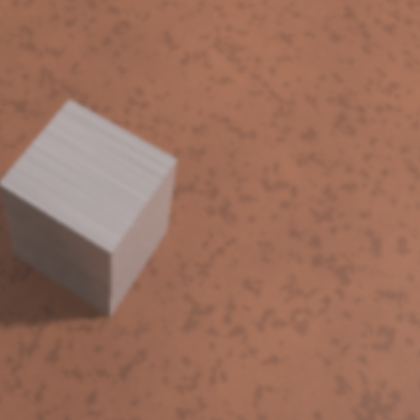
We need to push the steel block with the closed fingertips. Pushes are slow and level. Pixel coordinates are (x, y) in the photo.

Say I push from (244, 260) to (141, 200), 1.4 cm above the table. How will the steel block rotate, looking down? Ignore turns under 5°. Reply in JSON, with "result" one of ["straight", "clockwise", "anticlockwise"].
{"result": "anticlockwise"}

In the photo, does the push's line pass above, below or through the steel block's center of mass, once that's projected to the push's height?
Above it

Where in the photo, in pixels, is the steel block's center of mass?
(90, 210)

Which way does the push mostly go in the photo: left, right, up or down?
left
